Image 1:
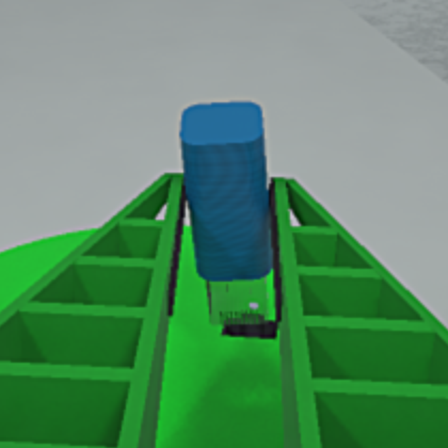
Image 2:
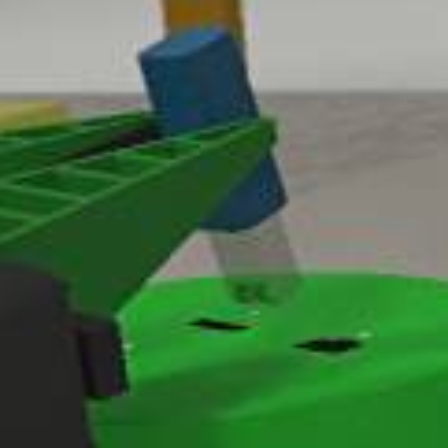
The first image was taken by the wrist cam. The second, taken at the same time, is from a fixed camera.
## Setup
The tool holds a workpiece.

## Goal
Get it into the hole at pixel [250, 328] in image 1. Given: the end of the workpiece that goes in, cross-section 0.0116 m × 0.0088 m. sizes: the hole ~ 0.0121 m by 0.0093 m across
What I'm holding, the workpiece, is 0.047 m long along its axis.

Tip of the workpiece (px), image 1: [239, 312]
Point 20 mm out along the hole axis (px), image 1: [248, 246]
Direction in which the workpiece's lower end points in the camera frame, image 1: [0.10, 0.86, 0.50]
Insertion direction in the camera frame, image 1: [0.04, 0.96, 0.27]
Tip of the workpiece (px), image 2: [267, 295]
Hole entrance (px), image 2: [327, 346]
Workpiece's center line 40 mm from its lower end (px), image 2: [196, 80]
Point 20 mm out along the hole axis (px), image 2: [317, 233]
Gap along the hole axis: 11.2 mm
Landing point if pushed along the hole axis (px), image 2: [273, 359]
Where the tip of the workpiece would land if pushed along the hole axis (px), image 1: [241, 360]
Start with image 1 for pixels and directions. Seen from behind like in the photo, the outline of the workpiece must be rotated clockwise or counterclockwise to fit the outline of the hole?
clockwise
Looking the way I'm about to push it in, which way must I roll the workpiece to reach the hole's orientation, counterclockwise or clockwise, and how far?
Clockwise, 7°.
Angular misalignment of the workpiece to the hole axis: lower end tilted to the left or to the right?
Right
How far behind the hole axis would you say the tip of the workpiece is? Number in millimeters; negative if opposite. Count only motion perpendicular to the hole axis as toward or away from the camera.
-11.3
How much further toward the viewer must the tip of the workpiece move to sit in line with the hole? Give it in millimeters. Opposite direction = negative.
-11.3
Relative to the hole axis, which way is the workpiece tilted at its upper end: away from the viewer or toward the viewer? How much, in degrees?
Toward, 15°
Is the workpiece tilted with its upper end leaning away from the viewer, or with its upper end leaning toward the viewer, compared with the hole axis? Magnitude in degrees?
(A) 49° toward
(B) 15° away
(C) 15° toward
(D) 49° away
C
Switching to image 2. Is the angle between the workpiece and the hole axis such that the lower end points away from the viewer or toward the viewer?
Away
